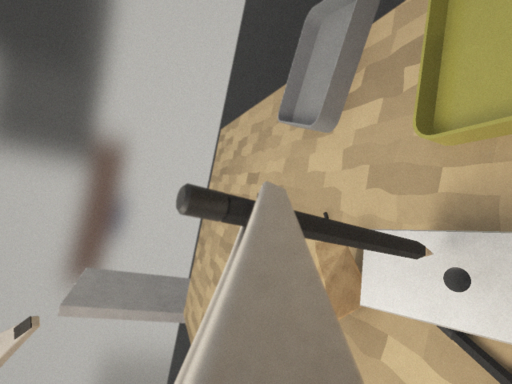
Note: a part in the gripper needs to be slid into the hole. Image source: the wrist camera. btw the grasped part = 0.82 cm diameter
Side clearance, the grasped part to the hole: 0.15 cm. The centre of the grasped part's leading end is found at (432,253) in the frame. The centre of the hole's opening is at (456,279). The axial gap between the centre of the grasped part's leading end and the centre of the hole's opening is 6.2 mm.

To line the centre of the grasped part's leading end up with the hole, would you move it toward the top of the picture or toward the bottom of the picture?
Down

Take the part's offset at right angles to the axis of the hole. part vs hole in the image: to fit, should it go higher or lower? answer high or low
low

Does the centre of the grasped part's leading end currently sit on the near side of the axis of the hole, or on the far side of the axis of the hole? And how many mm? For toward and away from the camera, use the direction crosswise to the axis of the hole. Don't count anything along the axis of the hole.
8.7 mm to the far side

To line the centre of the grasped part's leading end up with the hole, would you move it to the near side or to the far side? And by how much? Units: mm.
8.7 mm to the near side
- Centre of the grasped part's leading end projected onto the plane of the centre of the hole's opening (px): (438,255)
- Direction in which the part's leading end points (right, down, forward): [0.83, 0.21, 0.52]
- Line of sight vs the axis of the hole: 20°

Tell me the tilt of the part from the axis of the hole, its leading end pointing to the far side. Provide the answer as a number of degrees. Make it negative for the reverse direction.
-2
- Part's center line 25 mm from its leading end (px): (403,247)
